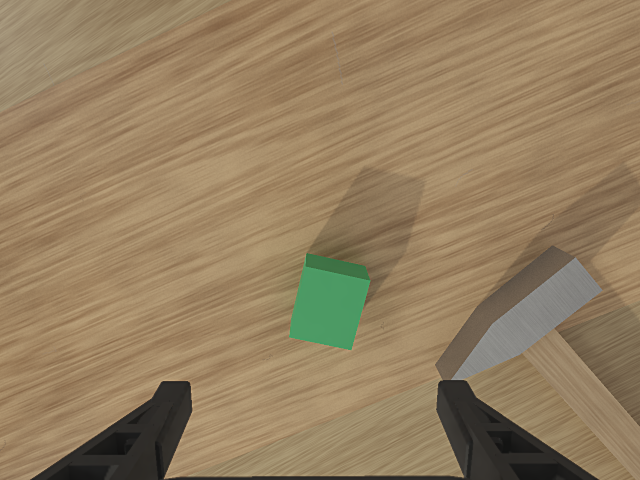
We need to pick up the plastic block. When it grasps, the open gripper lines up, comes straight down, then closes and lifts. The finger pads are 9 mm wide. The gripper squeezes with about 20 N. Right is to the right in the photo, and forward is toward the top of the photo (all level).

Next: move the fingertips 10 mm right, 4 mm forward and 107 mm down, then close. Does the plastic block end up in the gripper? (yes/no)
yes

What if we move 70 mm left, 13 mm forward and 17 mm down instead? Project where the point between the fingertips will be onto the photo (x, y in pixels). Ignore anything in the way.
(108, 337)
